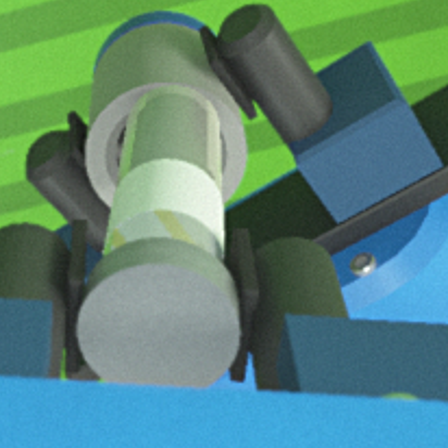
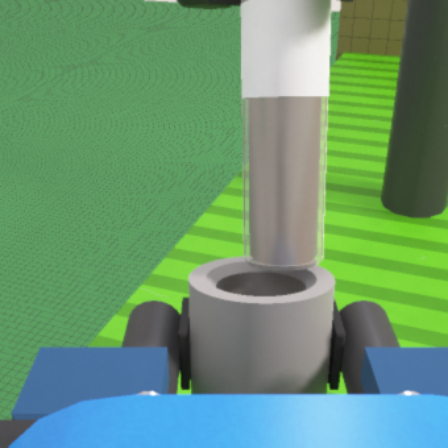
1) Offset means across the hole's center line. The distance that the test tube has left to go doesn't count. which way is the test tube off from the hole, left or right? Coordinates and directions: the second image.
right
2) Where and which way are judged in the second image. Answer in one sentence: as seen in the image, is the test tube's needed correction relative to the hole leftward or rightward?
Its needed correction is leftward.
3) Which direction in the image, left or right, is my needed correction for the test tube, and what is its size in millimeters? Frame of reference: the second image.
Left, 4.1 mm
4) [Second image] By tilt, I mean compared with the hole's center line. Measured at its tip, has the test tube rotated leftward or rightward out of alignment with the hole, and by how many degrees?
Rightward, 2°
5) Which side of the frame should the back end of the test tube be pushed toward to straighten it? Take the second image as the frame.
Right
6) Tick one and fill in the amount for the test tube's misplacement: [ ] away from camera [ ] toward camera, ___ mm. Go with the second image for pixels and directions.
Away from camera, 5.1 mm
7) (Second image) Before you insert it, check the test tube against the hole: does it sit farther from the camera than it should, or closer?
Farther
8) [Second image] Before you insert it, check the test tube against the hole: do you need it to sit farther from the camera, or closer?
Closer
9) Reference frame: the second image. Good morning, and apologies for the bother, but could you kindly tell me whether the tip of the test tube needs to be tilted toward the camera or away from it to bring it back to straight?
Away
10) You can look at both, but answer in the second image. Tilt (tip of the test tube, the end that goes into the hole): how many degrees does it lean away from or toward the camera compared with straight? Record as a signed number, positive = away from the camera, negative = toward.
-4°
